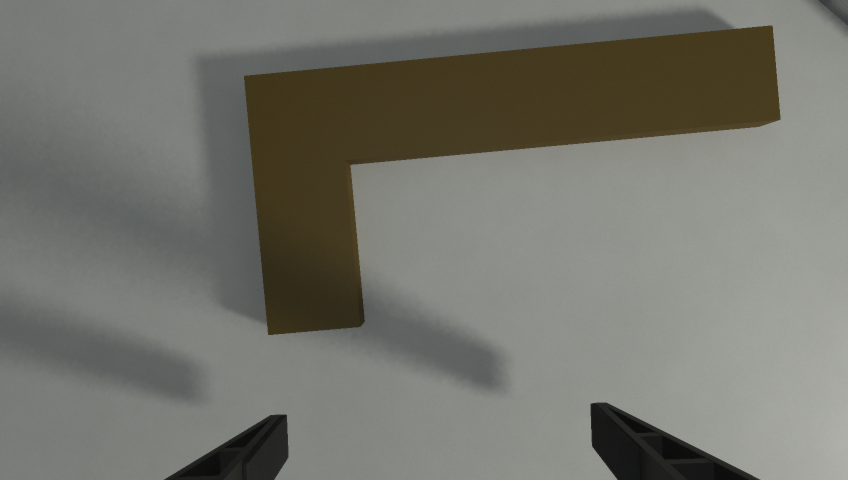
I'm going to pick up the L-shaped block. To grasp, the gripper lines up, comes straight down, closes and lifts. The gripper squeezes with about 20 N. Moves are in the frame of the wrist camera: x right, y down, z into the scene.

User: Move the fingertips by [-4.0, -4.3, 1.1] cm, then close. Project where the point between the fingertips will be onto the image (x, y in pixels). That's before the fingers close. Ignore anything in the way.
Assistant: [310, 282]

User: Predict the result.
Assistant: It's held firmly, and lifts cleanly.

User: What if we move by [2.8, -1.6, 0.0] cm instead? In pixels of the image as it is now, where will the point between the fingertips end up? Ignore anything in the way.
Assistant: [535, 375]

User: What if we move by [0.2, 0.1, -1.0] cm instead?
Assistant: [447, 447]

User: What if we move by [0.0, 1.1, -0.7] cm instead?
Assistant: [439, 477]

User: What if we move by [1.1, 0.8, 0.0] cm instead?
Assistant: [476, 456]
